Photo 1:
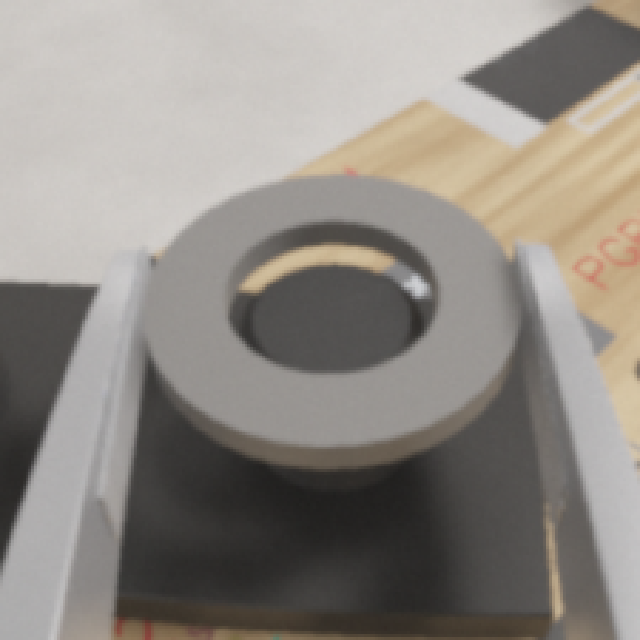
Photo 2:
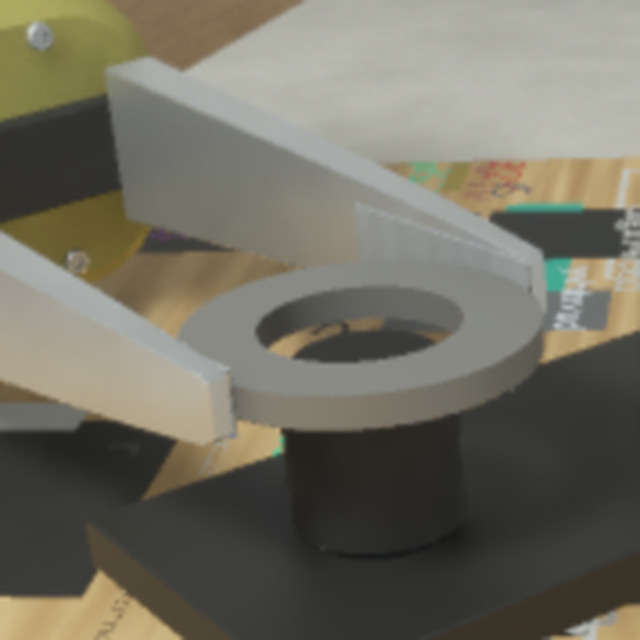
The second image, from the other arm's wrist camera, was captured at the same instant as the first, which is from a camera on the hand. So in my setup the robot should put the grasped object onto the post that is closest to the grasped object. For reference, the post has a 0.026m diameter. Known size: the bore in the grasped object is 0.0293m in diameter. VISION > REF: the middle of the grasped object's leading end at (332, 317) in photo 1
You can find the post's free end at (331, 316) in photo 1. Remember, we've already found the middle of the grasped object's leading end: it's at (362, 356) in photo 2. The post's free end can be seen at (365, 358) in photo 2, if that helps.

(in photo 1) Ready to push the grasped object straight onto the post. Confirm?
Yes. It's lined up and straight, so push it straight on.
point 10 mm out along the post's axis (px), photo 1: (329, 263)
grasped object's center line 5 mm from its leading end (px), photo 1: (331, 291)
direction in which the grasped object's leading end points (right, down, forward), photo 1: [0.01, 0.75, 0.66]
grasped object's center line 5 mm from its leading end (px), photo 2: (359, 322)
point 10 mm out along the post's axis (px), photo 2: (359, 292)
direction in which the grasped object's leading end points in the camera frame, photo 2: [0.07, 0.89, 0.45]
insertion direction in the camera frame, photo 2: [0.07, 0.89, 0.46]
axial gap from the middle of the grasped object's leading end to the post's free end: 0 mm
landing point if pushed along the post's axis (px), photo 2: (362, 358)
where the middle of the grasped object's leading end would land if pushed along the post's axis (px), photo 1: (332, 319)
